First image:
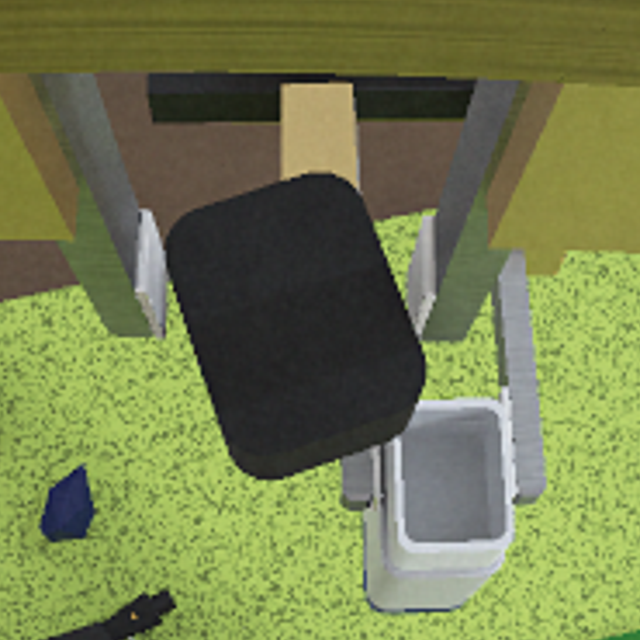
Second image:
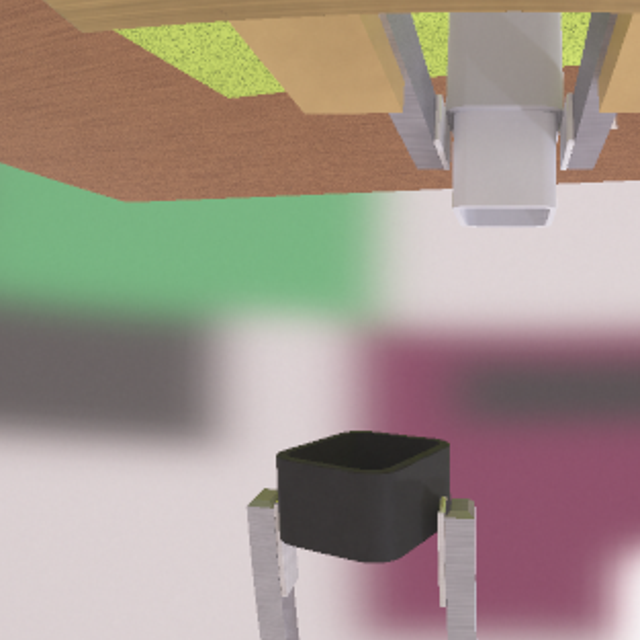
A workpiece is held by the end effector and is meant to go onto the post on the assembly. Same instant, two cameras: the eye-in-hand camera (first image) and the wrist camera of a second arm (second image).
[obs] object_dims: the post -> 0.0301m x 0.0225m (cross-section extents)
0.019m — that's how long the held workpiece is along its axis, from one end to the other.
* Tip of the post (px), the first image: [453, 474]
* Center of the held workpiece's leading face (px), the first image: [294, 348]
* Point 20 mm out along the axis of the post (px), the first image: [467, 447]
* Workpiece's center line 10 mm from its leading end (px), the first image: [293, 328]
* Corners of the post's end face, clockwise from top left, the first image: [391, 400], [505, 397], [515, 549], [398, 553]
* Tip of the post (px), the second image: [505, 217]
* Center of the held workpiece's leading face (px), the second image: [366, 449]
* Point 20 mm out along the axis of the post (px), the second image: [504, 304]
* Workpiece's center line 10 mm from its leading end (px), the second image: [367, 491]
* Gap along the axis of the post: 52.8 mm
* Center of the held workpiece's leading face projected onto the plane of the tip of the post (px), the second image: [369, 212]
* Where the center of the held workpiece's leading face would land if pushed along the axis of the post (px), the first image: [294, 441]
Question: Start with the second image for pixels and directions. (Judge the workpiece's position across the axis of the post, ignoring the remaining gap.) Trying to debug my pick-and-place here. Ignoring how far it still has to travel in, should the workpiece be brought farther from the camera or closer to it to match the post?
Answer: Farther
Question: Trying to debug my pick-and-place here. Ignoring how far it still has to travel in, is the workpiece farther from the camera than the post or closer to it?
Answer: Closer
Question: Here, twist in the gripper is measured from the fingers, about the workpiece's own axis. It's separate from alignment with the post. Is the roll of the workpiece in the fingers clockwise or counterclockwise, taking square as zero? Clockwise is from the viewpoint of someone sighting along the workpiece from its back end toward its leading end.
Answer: Counterclockwise
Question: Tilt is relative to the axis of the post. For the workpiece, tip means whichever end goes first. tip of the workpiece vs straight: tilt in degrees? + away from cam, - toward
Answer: -3°
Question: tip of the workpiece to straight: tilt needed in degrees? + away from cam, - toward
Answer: +3°
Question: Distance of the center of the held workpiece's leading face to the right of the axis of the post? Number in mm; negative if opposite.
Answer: -30.9
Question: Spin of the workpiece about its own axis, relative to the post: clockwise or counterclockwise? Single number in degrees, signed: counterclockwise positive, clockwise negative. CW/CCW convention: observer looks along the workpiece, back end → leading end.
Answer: 18
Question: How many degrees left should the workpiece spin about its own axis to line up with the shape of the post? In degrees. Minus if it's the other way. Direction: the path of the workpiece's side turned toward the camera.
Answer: -18
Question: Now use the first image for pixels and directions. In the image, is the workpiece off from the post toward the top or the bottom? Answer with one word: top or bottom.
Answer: top
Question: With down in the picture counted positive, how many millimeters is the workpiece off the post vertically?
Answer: -6.4 mm
